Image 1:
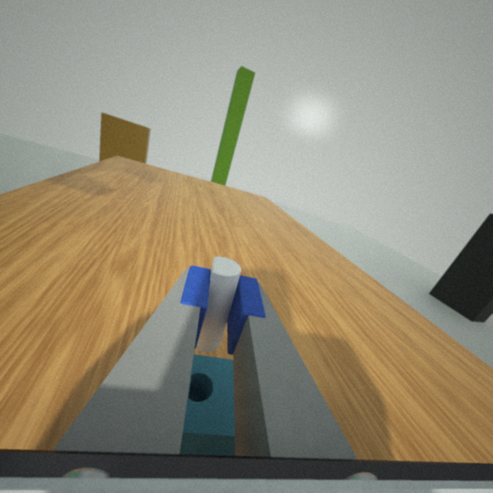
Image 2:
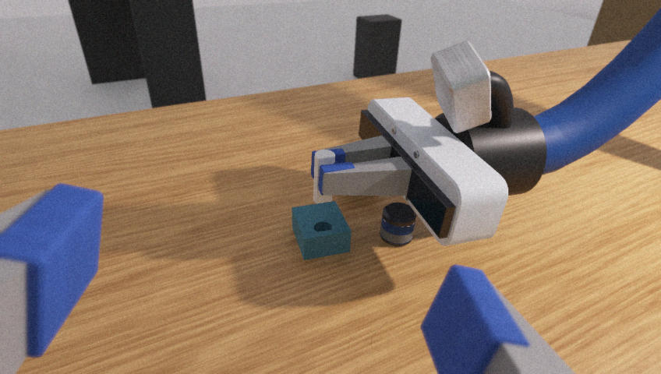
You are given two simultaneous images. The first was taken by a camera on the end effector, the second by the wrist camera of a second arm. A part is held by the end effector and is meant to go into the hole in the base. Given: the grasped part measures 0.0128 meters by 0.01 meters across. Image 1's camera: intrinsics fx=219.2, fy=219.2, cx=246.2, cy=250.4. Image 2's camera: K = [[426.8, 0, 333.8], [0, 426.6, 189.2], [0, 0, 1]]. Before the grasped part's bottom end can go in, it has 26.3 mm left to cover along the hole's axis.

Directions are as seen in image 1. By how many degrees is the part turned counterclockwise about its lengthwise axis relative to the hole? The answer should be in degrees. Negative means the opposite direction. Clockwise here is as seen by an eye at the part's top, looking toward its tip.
+0.6
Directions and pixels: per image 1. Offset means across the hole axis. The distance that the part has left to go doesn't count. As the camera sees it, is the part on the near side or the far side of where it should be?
the far side
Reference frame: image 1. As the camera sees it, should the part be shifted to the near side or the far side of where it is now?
the near side
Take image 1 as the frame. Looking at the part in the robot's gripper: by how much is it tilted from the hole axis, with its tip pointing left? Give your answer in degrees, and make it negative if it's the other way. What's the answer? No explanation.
-3.1
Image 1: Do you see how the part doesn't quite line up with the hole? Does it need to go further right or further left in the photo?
It needs to go further right.
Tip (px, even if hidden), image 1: [205, 340]
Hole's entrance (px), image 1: [198, 386]
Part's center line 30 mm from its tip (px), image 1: [220, 279]
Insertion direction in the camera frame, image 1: [-0.30, 0.88, 0.38]
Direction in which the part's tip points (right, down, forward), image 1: [-0.24, 0.89, 0.39]
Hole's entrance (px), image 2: [323, 227]
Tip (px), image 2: [322, 199]
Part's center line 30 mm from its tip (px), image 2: [324, 162]
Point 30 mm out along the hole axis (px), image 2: [324, 192]
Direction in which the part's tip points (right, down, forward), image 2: [-0.06, 0.80, 0.60]
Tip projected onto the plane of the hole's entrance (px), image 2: [321, 230]
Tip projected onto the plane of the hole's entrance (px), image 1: [192, 381]
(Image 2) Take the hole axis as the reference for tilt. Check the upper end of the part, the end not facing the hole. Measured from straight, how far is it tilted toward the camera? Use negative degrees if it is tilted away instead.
3.0°
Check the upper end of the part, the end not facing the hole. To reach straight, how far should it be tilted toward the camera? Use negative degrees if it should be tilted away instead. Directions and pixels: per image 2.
-3.0°
